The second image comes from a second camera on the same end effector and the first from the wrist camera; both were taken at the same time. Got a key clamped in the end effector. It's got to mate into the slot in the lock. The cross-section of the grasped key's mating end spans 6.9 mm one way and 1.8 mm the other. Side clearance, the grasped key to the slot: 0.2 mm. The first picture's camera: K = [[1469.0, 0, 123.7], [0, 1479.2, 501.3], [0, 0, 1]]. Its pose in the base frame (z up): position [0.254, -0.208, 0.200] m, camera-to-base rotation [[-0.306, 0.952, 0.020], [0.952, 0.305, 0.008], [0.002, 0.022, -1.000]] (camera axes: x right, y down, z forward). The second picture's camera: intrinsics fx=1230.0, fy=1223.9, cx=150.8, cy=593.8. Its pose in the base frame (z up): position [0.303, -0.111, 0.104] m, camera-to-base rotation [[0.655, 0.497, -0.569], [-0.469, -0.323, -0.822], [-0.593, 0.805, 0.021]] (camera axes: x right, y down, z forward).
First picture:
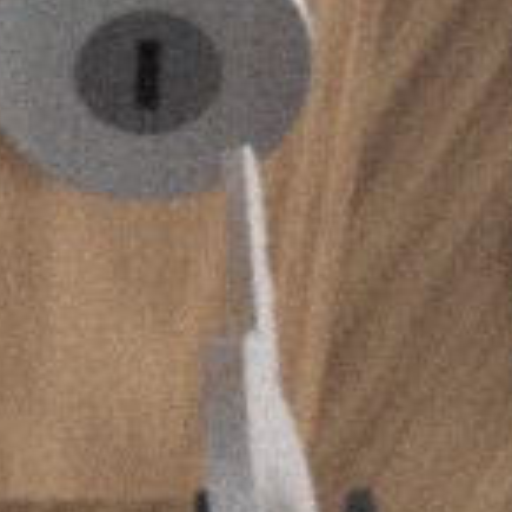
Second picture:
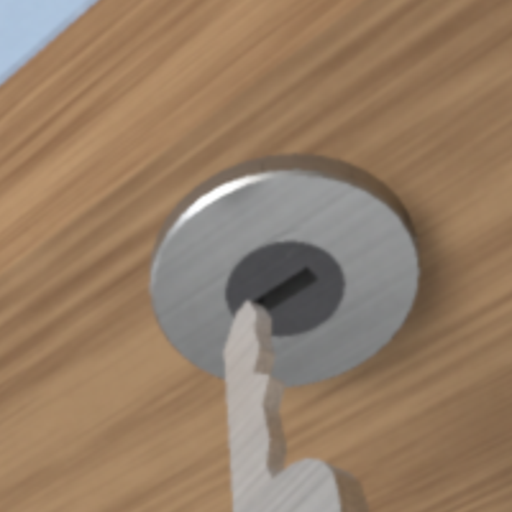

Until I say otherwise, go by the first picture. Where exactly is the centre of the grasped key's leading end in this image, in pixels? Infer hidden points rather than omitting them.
(242, 157)
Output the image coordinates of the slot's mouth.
(148, 75)
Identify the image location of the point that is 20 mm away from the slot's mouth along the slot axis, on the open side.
(151, 233)
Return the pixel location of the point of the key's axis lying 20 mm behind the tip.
(256, 334)
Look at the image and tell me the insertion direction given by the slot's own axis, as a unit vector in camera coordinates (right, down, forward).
[0.00, -0.79, 0.61]
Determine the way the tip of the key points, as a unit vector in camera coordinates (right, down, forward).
[0.00, -0.79, 0.61]
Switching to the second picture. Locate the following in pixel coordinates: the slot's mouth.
(284, 290)
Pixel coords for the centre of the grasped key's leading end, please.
(249, 310)
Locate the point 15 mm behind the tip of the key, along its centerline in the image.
(258, 417)
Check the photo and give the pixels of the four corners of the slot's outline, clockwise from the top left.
(251, 301), (306, 266), (319, 279), (263, 314)
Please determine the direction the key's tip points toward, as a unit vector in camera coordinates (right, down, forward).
[0.00, -0.79, 0.61]
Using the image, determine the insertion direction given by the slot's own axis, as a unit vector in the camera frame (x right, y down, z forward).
[0.00, -0.79, 0.61]
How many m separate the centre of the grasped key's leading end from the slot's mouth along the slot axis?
0.011 m
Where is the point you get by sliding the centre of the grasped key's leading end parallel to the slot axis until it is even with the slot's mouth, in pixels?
(244, 244)
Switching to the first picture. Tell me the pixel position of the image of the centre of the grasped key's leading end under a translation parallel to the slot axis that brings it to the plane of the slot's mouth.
(235, 77)
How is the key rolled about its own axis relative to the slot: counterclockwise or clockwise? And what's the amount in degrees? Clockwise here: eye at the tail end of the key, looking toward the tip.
19° counterclockwise
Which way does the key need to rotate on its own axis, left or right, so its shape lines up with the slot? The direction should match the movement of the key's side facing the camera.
right
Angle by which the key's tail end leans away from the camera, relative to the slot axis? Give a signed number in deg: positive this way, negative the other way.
0
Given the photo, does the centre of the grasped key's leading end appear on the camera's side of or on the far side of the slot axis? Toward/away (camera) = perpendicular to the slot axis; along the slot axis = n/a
far side
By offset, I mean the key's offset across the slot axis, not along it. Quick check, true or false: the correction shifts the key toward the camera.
True
